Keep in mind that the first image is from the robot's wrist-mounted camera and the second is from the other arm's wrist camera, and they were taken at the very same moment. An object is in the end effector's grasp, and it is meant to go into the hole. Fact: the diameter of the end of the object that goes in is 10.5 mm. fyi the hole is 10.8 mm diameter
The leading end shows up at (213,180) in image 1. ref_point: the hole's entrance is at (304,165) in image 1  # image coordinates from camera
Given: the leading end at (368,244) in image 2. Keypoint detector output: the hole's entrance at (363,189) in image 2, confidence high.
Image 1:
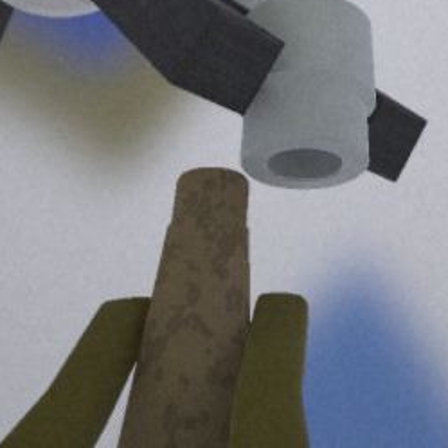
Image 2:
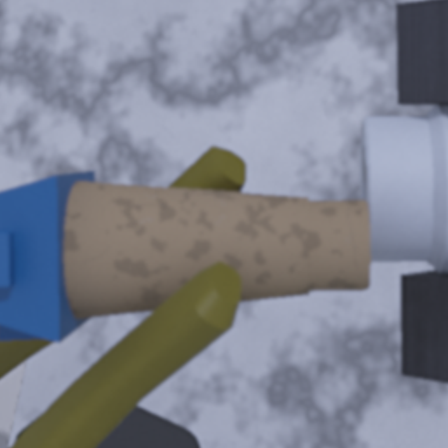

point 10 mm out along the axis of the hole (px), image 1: (303,240)
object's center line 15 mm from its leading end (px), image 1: (201,295)
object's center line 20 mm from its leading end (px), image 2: (195,247)
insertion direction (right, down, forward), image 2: [1.00, -0.01, 0.02]
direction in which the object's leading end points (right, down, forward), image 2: [1.00, -0.01, 0.02]
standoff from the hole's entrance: 0.1 mm
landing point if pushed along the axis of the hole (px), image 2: (369,244)
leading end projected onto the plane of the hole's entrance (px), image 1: (213,179)
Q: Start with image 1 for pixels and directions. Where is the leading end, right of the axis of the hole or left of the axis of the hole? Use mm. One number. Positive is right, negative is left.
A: -13.0
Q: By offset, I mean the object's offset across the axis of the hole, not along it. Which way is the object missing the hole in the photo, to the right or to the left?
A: It's missing it to the left.
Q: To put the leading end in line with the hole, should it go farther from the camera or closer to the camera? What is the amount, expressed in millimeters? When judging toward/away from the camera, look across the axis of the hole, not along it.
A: 5.7 mm closer
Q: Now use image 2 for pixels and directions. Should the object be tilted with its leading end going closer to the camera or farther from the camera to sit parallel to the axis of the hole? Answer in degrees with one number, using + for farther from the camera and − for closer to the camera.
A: 0
